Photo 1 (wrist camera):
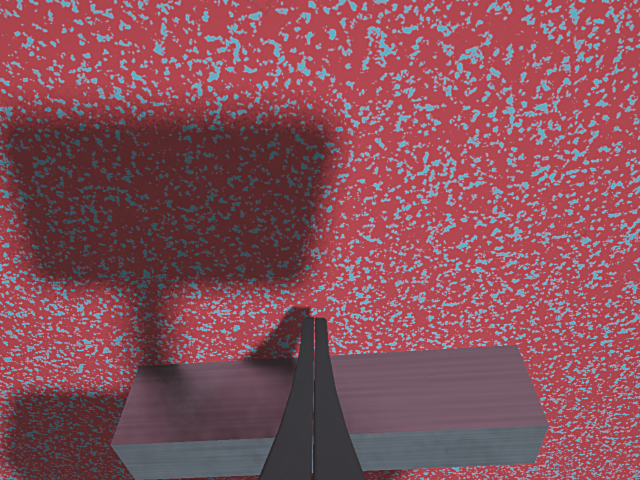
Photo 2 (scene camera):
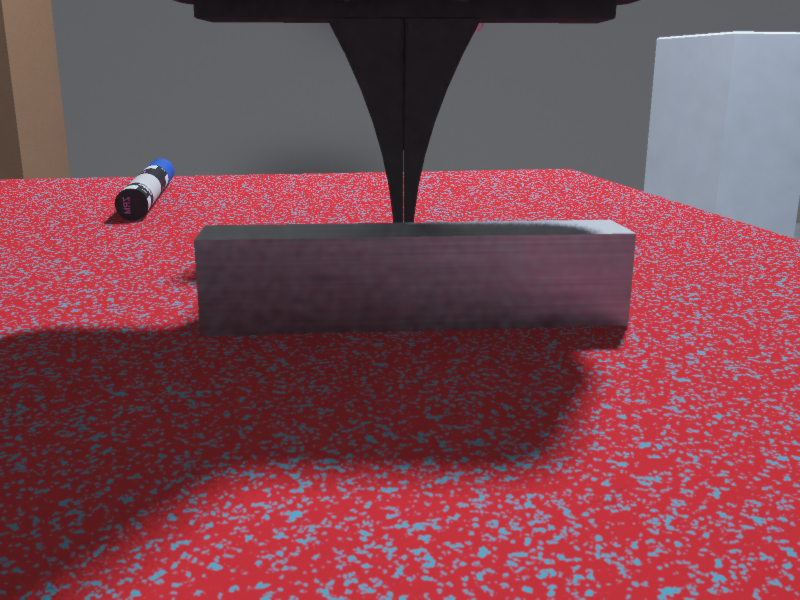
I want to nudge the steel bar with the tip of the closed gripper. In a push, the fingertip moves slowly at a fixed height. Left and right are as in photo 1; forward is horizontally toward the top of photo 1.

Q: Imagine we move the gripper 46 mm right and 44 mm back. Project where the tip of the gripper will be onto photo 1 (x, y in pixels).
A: (456, 413)

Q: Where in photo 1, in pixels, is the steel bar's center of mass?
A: (326, 412)

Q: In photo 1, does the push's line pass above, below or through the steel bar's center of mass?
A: Above it

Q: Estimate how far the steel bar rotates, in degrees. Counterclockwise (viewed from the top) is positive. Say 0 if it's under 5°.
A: -16
